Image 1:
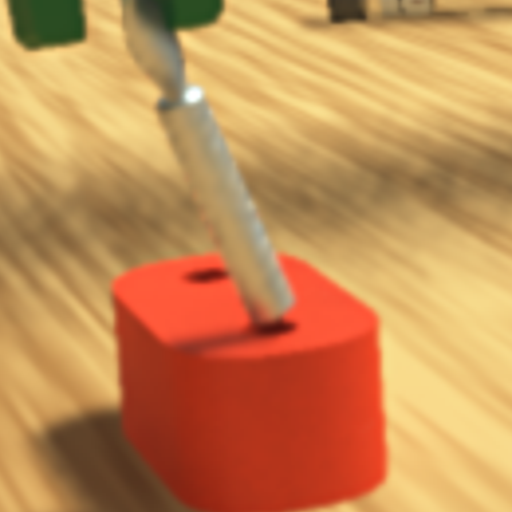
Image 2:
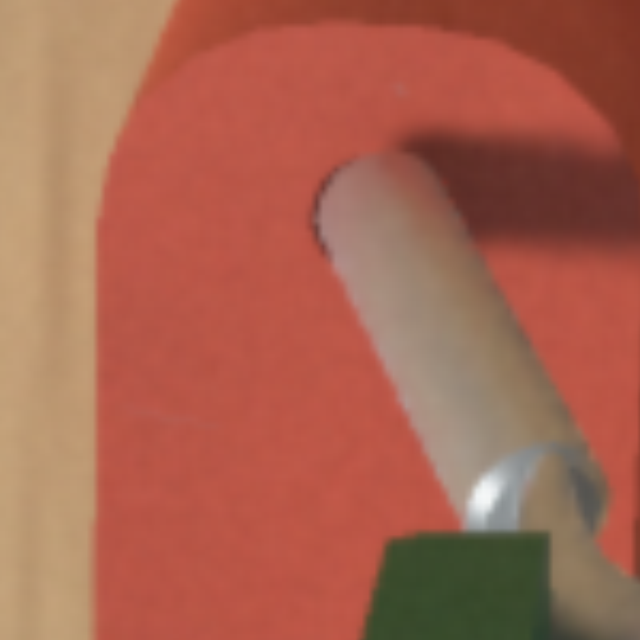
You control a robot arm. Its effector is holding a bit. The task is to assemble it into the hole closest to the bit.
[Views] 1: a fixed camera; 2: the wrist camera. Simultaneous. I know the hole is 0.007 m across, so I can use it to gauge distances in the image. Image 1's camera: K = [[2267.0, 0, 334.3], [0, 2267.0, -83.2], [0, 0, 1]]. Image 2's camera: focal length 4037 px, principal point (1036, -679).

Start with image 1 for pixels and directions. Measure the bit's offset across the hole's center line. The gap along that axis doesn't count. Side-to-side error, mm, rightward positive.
0.6 mm
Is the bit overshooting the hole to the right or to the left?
right
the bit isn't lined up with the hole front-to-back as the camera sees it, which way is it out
forward, toward the camera
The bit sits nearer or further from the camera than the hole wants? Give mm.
Nearer, 2.0 mm.
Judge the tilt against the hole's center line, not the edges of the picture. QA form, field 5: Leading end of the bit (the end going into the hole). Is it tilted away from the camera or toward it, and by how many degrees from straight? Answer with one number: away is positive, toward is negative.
8°
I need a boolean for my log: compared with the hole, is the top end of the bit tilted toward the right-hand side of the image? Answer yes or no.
no
